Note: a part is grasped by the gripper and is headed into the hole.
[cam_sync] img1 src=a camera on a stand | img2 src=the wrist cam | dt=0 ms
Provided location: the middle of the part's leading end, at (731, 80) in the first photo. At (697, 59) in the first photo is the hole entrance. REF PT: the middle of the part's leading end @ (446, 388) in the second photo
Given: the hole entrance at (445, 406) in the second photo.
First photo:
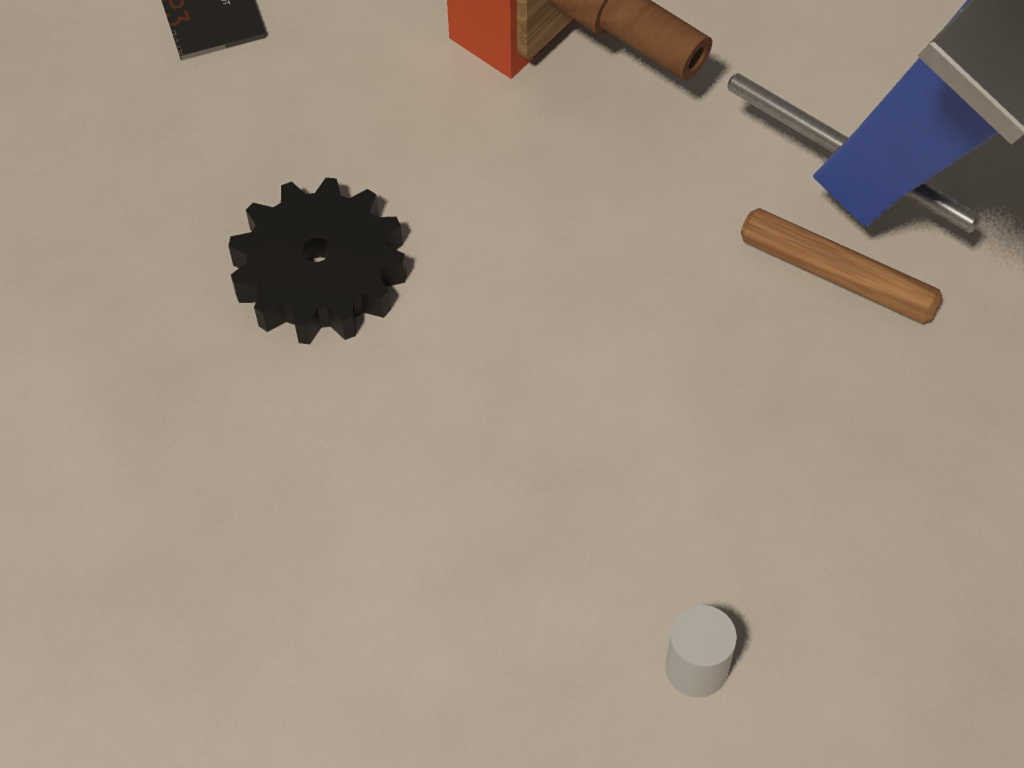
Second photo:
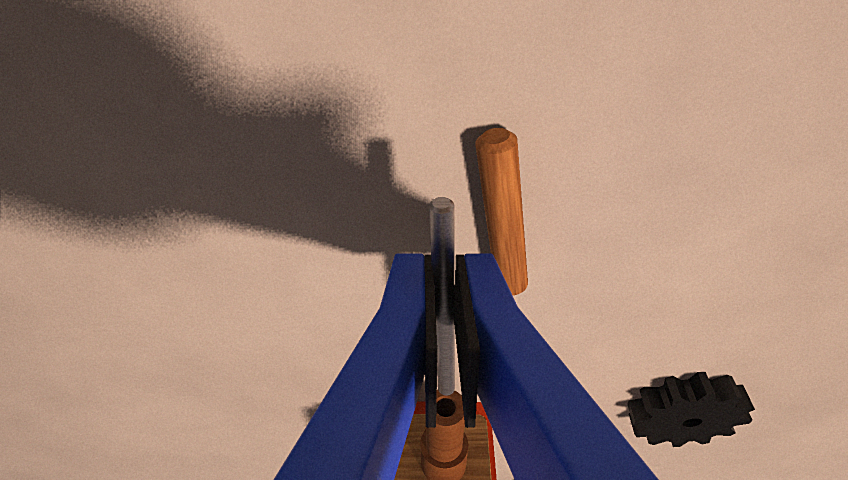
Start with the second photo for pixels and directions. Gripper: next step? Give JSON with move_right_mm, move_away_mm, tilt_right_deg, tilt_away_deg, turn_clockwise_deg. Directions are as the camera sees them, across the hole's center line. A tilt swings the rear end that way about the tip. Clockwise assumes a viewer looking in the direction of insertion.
{"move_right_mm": 0.0, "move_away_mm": 0.0, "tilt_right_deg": 2, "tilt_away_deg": 0, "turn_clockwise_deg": 0}
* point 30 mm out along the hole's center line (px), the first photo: (794, 120)
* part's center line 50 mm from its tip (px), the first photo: (901, 180)
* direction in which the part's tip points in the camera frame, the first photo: [-0.79, -0.53, 0.31]
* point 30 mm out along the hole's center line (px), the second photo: (447, 351)
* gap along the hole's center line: 11 mm
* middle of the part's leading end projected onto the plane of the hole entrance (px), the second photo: (445, 406)
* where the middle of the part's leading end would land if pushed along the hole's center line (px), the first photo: (697, 58)

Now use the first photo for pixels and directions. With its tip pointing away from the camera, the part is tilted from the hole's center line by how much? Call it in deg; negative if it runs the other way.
-1.1

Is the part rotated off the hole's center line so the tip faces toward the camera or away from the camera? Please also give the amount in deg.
toward, 1.1°
